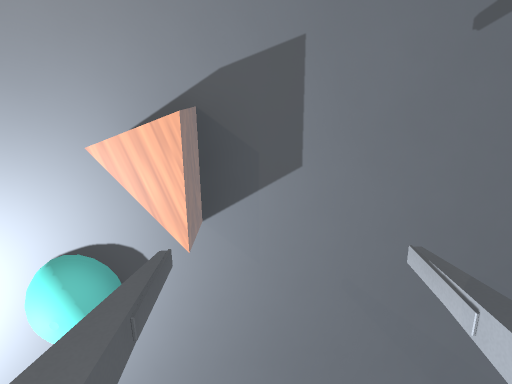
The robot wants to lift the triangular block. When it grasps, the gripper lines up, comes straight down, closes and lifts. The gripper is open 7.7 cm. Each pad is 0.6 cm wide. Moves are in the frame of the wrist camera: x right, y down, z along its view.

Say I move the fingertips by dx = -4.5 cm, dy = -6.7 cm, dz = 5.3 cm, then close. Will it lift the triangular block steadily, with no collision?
No
